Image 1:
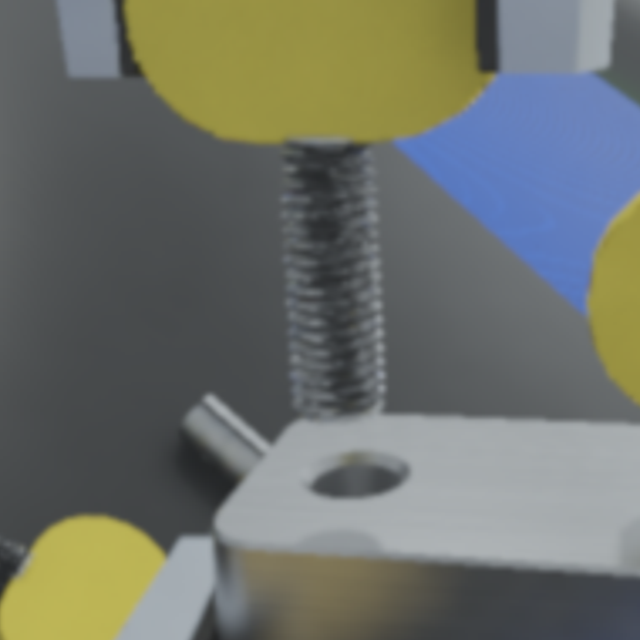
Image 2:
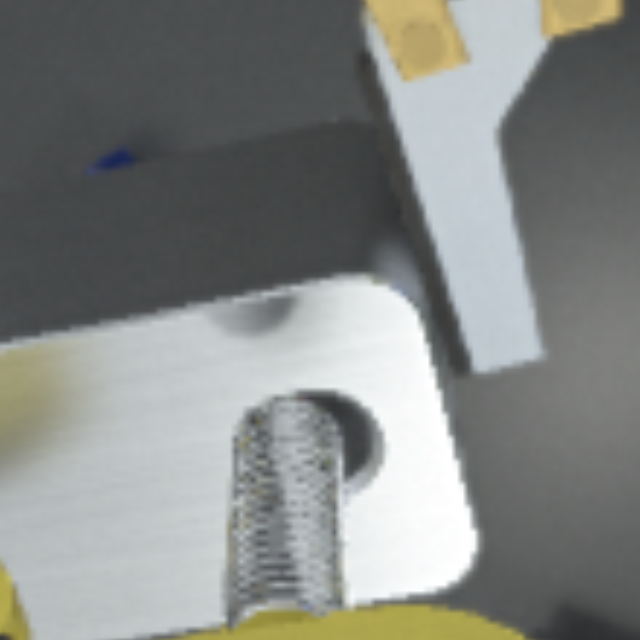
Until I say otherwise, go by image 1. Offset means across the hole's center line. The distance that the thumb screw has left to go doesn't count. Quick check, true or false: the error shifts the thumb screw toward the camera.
True
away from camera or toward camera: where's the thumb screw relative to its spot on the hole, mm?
toward camera, 8.6 mm
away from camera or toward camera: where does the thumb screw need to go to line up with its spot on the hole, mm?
away from camera, 8.6 mm
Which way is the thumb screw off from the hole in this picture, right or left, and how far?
Left, 1.5 mm
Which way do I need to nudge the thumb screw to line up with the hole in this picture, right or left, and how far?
Right, 1.5 mm
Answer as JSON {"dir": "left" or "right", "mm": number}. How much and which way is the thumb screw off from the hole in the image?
{"dir": "left", "mm": 1.5}
